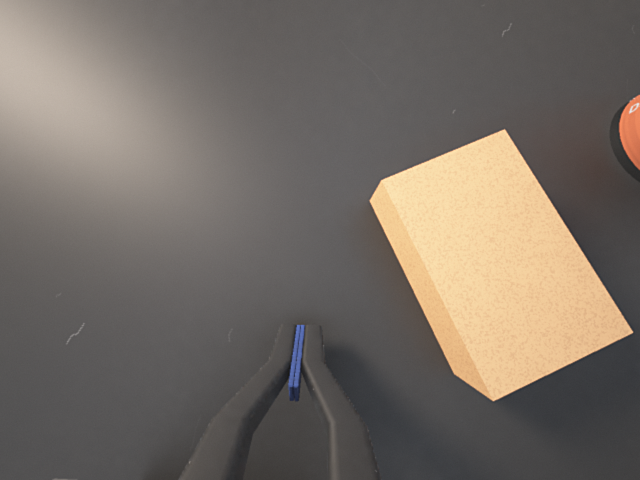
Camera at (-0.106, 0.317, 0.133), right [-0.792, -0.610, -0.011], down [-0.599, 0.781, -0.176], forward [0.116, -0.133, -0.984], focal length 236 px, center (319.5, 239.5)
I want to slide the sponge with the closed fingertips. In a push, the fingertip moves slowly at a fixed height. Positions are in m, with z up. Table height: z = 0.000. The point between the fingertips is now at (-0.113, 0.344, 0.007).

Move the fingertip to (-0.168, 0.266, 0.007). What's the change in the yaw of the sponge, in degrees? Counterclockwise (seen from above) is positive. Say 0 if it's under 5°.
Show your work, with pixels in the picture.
The push goes from (301, 331) to (475, 276).
In the picture, it goes mostly right.
The center of mass is at (478, 255). Projected to the push's height, it's at (469, 256).
The push's line passes below the center of mass.
Pushing right, below the center of mass, turns it counterclockwise.
Answer: 24
